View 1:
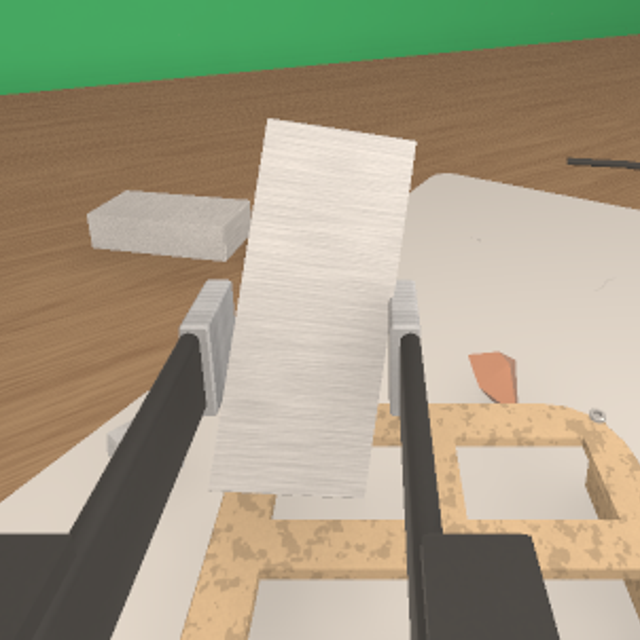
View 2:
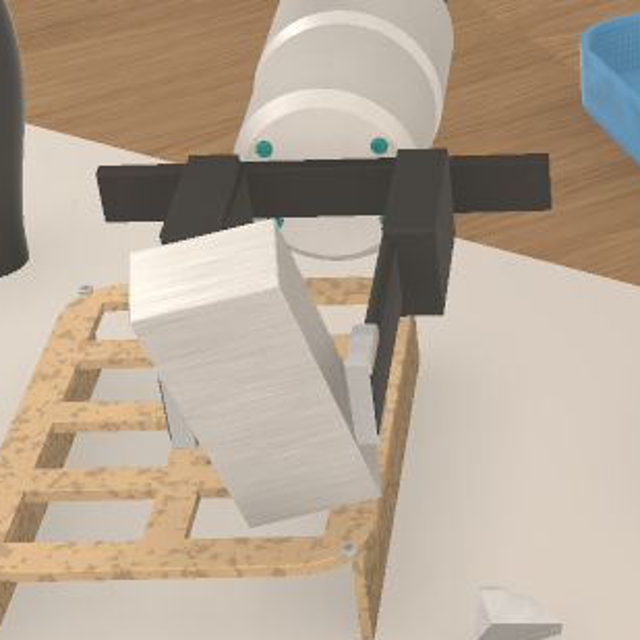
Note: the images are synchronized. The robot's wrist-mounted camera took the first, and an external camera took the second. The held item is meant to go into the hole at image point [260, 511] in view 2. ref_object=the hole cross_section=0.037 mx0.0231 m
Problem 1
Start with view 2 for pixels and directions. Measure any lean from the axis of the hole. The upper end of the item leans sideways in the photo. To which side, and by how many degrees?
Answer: Left, 12.6°

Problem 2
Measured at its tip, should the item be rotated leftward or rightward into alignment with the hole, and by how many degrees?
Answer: Leftward, 12.6°

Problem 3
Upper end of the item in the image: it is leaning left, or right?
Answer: left

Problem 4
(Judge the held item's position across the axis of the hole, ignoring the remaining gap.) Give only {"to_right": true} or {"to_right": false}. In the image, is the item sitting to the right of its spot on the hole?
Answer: {"to_right": true}

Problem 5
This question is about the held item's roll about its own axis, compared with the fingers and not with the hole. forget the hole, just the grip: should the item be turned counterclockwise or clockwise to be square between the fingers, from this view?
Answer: clockwise

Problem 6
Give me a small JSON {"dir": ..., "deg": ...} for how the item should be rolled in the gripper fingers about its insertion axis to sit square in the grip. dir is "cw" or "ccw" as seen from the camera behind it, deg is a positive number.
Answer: {"dir": "cw", "deg": 8.6}

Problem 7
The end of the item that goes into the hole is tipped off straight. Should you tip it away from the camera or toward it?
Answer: toward

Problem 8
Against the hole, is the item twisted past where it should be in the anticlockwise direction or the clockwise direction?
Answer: anticlockwise

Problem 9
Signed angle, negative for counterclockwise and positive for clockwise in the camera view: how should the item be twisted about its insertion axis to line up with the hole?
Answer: 7.1°

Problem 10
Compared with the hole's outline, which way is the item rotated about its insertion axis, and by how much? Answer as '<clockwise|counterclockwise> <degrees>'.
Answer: counterclockwise 7.1
